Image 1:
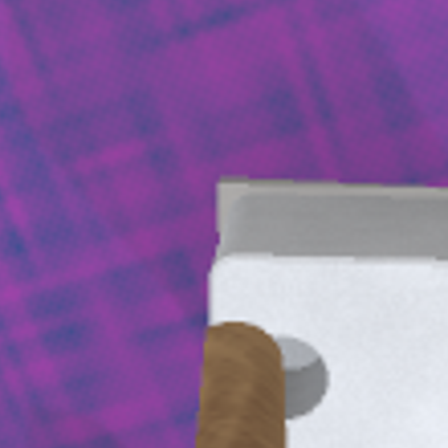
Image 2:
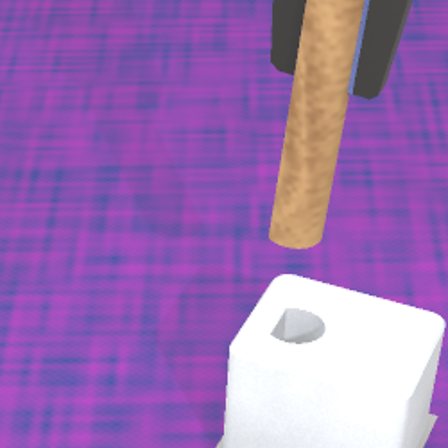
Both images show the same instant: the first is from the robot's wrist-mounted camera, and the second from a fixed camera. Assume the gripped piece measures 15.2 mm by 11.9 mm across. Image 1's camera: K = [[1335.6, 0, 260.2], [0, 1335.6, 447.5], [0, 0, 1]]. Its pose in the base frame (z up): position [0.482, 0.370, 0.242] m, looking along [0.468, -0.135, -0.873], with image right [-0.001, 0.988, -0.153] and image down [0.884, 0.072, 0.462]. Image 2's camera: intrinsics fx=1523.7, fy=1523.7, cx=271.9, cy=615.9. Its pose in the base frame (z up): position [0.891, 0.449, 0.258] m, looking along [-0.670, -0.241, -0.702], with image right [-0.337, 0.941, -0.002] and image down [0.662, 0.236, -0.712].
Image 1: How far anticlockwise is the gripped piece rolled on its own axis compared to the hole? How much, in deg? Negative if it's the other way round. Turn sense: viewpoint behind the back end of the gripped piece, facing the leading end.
0.0
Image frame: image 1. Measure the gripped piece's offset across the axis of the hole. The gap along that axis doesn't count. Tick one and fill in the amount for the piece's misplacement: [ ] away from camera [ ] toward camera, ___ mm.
Toward camera, 10.0 mm
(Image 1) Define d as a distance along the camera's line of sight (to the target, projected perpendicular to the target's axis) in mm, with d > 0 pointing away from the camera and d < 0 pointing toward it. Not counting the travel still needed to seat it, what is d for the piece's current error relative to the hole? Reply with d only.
-10.0
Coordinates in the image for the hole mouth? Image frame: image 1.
(282, 379)
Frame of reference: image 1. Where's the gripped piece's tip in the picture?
(234, 366)
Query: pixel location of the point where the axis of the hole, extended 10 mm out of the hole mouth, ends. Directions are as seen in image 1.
(278, 405)
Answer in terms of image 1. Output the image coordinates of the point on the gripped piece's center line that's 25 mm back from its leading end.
(231, 445)
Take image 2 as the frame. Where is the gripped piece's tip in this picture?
(292, 230)
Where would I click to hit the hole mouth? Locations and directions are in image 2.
(295, 324)
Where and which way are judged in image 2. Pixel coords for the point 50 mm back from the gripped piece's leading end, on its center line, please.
(324, 46)
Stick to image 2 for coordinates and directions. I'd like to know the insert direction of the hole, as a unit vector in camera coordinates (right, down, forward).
[-0.08, 0.69, 0.72]
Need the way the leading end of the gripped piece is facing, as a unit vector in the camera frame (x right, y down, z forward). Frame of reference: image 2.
[-0.14, 0.65, 0.74]
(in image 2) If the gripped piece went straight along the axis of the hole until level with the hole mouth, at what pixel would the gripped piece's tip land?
(286, 295)
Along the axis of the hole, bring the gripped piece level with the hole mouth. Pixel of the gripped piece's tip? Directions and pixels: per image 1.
(244, 317)
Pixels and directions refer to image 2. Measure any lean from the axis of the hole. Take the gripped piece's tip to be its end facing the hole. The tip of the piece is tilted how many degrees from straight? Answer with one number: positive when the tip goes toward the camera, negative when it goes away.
-2.2°
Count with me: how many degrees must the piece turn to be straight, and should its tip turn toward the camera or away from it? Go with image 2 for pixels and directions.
2.2 degrees, toward the camera.
